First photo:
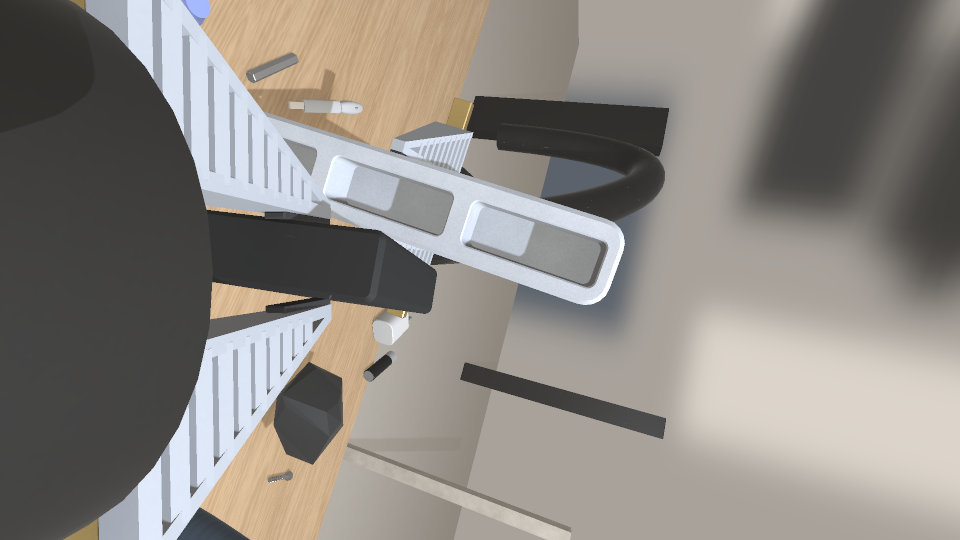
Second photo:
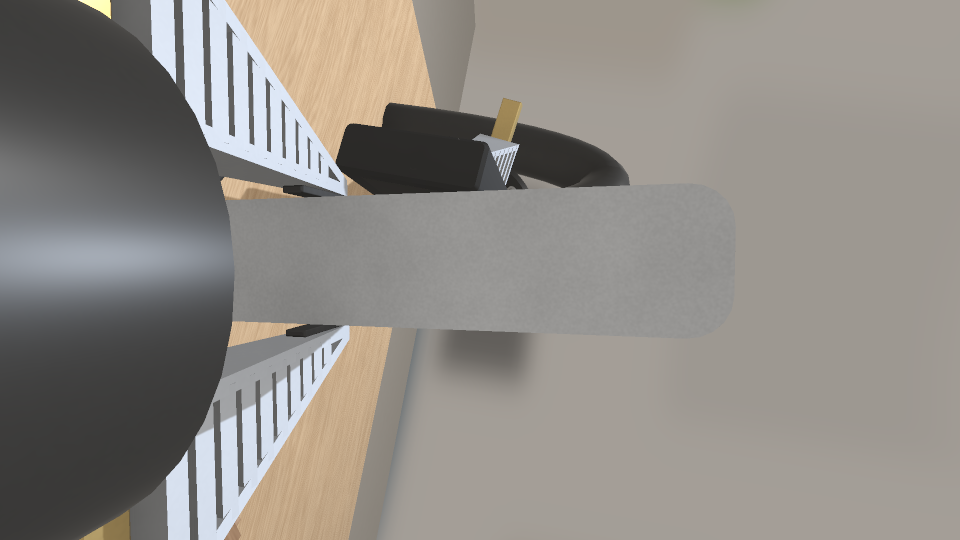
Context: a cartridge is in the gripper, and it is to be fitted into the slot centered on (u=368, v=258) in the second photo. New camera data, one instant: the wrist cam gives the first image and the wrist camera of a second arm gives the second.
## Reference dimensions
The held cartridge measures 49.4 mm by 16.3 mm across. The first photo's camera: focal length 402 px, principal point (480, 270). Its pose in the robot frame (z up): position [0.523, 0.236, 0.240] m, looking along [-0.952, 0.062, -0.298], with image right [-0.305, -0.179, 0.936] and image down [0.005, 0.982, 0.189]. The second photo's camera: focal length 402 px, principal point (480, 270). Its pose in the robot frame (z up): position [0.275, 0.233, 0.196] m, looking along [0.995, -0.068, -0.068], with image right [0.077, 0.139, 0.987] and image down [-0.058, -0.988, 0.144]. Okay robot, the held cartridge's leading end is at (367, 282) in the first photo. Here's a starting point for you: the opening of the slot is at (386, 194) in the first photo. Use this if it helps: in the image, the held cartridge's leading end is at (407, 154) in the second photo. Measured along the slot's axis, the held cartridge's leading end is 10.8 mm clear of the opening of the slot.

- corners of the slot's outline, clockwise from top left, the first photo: (334, 154), (454, 193), (440, 237), (322, 196)
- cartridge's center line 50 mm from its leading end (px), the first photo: (286, 257)
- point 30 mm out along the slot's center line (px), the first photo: (347, 179)
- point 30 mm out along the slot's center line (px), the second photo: (408, 257)
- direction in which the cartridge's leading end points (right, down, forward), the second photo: [-0.21, -0.16, -0.96]
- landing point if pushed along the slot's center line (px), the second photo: (392, 145)
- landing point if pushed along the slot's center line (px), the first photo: (380, 280)
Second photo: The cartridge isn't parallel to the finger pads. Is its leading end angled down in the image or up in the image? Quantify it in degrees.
up, 10°
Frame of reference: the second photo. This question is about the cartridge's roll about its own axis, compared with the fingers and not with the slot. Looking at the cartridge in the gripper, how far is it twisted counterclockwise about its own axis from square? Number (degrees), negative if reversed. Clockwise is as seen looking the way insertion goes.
-7
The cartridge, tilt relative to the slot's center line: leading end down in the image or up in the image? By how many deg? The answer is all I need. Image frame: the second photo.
up, 11°
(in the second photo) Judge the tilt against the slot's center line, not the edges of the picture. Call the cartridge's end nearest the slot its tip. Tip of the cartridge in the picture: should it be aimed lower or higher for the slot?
lower
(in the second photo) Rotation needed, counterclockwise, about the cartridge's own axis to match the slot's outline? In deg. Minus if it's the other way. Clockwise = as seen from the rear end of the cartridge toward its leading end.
-12
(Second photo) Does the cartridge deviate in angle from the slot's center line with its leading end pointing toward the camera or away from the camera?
away
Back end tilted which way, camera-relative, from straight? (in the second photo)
Toward the camera.
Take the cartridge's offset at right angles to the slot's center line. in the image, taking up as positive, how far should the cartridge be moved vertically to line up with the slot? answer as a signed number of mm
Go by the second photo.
-32.8 mm
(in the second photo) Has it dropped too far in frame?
No
